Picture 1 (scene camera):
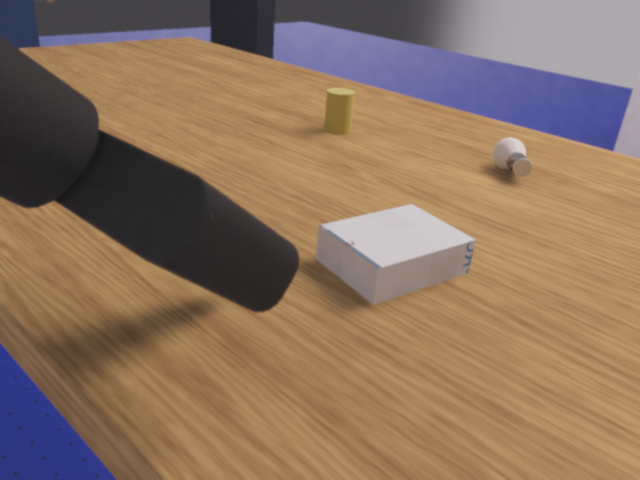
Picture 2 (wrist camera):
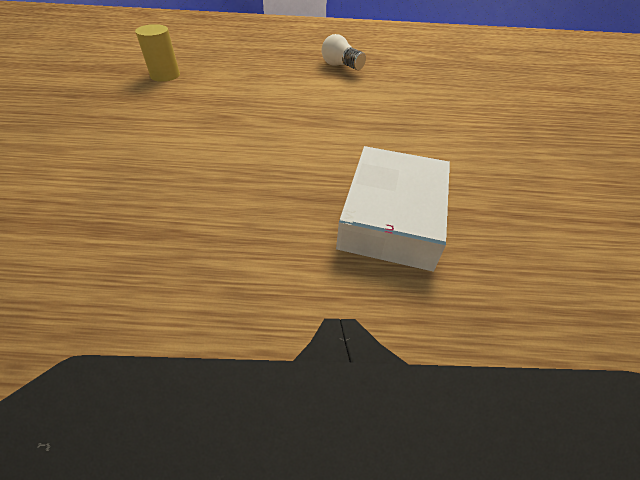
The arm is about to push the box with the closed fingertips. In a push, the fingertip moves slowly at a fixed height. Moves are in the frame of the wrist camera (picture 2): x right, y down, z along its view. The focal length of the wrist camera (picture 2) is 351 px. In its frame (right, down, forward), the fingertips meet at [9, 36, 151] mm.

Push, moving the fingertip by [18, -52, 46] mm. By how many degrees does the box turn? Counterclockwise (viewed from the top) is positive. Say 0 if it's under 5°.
-6
